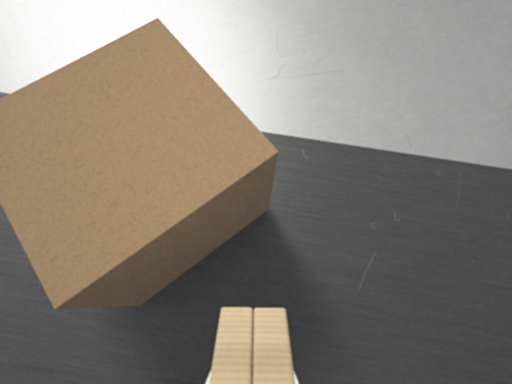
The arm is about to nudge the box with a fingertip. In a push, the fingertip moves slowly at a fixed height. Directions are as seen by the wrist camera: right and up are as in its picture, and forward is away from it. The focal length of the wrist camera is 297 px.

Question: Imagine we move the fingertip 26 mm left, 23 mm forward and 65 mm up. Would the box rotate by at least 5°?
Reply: Yes

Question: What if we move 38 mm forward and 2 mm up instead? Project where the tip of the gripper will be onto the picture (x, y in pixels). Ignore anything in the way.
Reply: (254, 279)

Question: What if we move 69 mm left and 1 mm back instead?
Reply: (56, 317)

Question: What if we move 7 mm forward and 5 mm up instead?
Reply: (253, 296)

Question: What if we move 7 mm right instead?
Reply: (272, 316)

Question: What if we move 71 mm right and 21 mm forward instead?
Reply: (421, 296)
